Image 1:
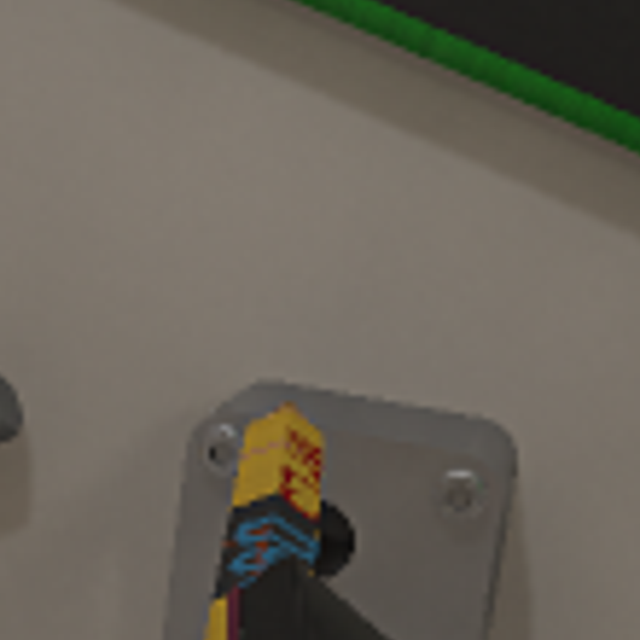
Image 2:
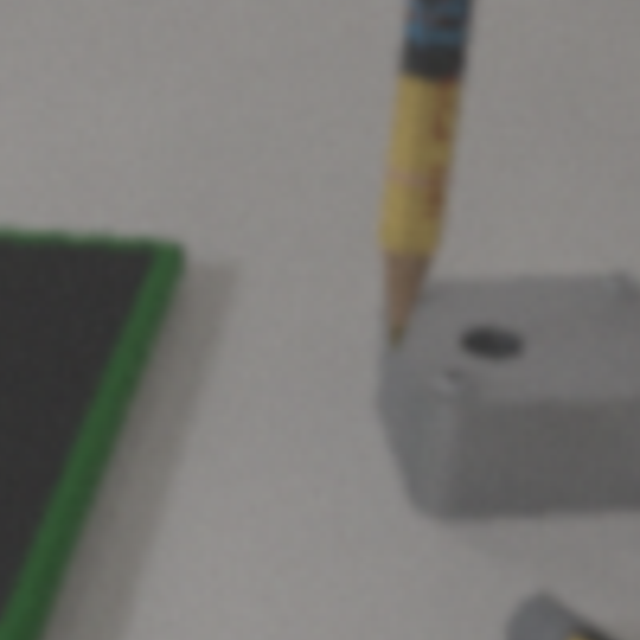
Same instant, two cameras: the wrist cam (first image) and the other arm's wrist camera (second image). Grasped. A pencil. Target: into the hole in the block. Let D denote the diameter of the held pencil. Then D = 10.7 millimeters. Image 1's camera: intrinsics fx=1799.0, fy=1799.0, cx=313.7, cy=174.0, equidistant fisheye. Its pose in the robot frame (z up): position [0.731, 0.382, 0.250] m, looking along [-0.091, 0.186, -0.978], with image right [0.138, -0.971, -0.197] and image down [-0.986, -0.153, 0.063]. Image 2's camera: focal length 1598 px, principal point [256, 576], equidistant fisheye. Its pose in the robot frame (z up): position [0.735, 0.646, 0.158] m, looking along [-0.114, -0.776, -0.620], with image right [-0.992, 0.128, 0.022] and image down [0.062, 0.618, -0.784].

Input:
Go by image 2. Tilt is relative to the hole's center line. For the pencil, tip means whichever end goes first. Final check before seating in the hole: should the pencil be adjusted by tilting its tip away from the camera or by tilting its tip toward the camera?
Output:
It should be adjusted by tilting its tip 12° away from the camera.
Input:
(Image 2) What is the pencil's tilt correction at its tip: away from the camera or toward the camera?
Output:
The tip needs 12° away from the camera.
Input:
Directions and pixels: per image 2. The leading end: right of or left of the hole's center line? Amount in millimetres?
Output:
16.2 mm left
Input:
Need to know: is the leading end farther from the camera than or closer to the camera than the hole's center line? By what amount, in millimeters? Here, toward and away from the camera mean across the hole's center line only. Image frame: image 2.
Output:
10.0 mm closer
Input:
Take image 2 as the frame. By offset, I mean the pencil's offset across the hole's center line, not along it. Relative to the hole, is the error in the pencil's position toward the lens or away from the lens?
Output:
Toward the lens
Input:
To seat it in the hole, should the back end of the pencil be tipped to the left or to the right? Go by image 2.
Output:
left
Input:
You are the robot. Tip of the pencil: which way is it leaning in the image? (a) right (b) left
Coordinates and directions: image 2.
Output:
b
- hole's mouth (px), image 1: [313, 539]
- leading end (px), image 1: [289, 404]
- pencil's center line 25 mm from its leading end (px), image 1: [280, 471]
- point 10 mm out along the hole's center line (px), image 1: [297, 560]
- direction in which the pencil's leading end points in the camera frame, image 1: [0.03, -0.19, 0.98]
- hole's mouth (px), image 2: [492, 343]
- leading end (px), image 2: [394, 348]
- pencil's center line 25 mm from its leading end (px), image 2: [414, 202]
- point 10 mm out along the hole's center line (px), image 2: [498, 291]
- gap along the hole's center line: 2.7 mm
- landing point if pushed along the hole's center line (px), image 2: [393, 362]
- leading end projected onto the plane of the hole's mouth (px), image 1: [293, 400]
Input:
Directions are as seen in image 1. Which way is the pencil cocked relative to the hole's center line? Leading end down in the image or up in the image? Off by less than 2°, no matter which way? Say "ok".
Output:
up
